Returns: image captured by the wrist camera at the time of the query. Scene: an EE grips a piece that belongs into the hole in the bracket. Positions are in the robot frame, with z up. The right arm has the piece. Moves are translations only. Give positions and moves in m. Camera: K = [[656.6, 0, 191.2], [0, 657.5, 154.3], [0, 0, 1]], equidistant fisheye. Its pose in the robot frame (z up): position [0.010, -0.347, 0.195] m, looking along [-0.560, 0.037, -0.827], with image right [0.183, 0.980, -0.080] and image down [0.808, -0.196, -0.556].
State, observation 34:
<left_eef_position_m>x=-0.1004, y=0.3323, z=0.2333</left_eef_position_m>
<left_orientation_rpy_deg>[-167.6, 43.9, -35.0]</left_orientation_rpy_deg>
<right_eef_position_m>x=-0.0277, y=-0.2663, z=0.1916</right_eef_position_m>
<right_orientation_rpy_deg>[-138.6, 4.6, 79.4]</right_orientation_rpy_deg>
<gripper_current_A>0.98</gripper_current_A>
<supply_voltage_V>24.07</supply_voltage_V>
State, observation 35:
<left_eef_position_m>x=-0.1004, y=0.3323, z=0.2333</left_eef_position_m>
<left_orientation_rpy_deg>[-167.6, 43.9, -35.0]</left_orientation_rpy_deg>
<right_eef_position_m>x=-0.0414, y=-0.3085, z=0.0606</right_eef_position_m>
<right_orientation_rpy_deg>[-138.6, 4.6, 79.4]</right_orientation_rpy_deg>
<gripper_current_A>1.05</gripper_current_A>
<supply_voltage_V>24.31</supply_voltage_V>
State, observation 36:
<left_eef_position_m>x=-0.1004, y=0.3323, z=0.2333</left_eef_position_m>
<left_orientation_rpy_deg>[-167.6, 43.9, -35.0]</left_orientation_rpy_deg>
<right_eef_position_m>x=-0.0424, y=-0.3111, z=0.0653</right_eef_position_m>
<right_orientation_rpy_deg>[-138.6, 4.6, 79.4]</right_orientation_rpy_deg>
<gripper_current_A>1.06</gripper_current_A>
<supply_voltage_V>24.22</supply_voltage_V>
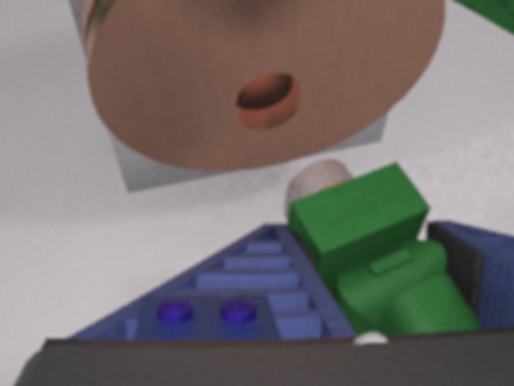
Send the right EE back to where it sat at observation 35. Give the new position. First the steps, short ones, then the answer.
Now at x=-0.0424, y=-0.3111, z=0.0653
Move by x=0.0010, y=0.0026, z=-0.0047
x: -0.0424 + 0.0010 = -0.0414
y: -0.3111 + 0.0026 = -0.3085
z: 0.0653 - 0.0047 = 0.0606
Final answer: x=-0.0414, y=-0.3085, z=0.0606
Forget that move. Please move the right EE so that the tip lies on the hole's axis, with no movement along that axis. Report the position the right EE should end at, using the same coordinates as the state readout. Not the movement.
x=-0.0424, y=-0.3134, z=0.0590
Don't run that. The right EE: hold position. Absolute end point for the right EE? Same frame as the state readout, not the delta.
x=-0.0424, y=-0.3111, z=0.0653
